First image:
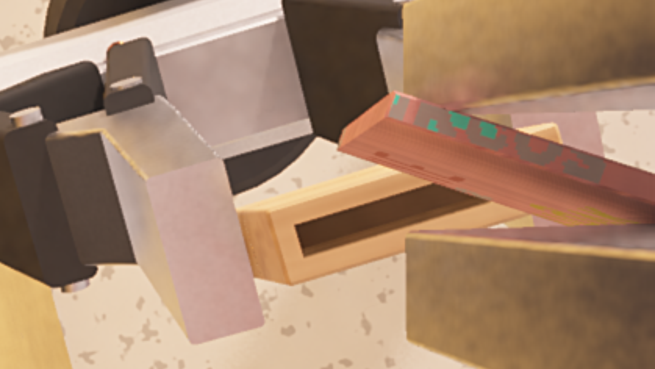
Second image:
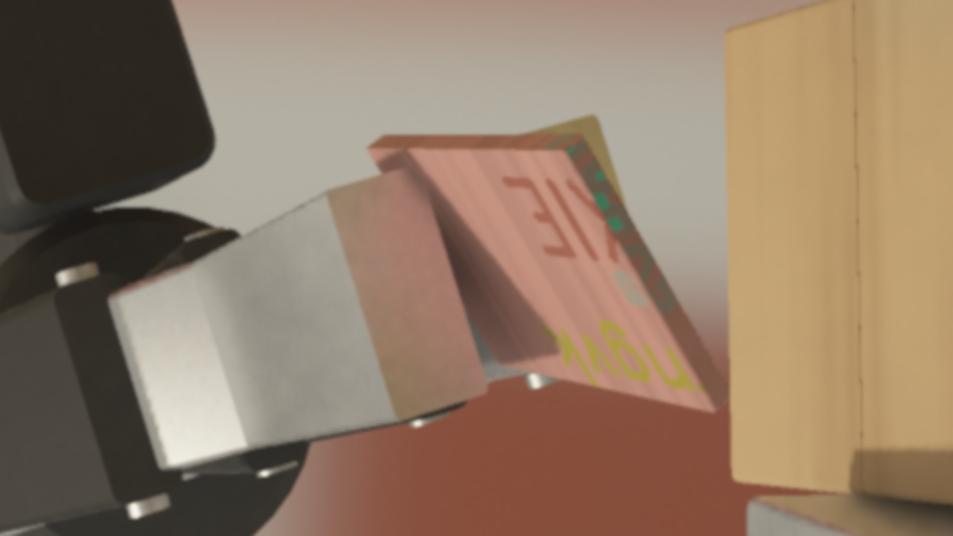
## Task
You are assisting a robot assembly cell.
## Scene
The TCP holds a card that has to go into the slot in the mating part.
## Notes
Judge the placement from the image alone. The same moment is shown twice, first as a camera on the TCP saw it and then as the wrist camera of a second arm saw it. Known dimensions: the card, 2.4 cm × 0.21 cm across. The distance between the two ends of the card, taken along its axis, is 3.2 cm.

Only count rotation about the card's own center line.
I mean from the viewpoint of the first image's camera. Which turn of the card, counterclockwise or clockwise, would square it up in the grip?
Counterclockwise

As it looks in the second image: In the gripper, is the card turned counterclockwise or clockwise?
Counterclockwise

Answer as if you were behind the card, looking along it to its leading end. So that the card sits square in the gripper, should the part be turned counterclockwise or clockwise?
Counterclockwise

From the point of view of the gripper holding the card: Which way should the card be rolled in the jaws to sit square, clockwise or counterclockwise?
Counterclockwise
